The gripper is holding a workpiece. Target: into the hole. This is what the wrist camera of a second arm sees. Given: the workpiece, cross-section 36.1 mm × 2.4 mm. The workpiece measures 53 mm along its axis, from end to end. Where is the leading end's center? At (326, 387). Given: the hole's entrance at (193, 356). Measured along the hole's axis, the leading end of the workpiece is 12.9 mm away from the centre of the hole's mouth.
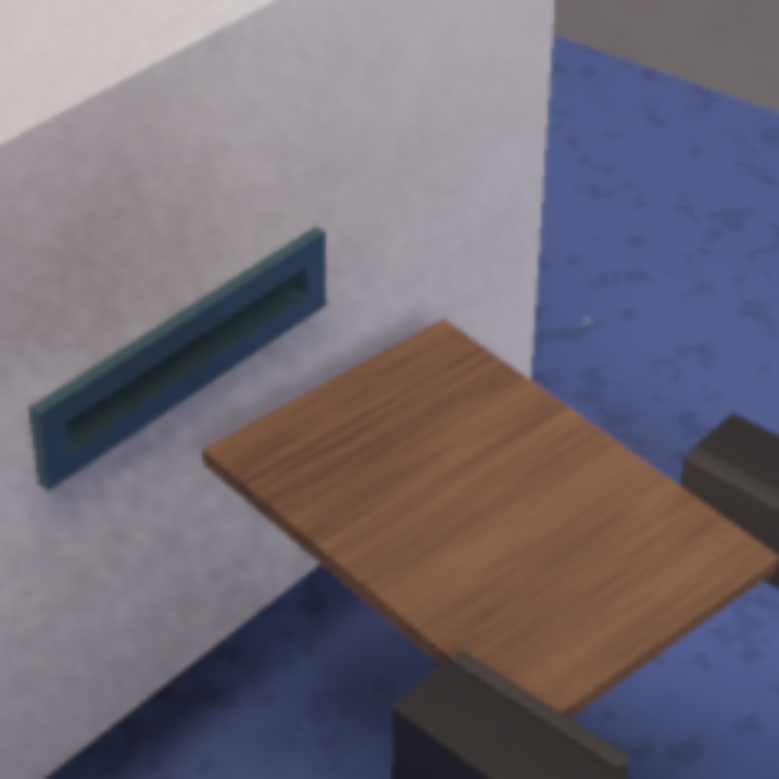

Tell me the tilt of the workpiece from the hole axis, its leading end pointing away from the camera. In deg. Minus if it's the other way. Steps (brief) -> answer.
If it were straight, the workpiece would be seen about 58° from end-on
It's seen about 54° from end-on
Its tail end leans 58 - 54 = 4° towards the camera, so its leading end points away from the camera
Answer: 4

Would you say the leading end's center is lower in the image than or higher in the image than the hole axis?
Higher

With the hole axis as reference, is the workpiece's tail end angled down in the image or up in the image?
Down

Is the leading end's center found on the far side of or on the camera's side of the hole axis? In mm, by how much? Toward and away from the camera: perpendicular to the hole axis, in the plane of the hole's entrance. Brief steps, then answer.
Leading end at (326, 387), hole at (193, 356)
Gap along the axis ≈ 12.9 mm
Pushed straight in, it lands at (246, 340)
Its miss has a component of 38.0 px away from the camera
Scale that way ≈ 4.89 px/mm
Offset = 38.0 / 4.89 = 7.8 mm
Answer: Far side, 7.8 mm

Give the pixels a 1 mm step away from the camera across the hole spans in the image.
5.0

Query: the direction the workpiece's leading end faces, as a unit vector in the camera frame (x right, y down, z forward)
[-0.68, -0.48, 0.55]

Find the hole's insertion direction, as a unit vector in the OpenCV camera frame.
[-0.77, -0.42, 0.48]

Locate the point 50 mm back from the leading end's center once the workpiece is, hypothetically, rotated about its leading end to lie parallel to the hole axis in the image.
(678, 593)
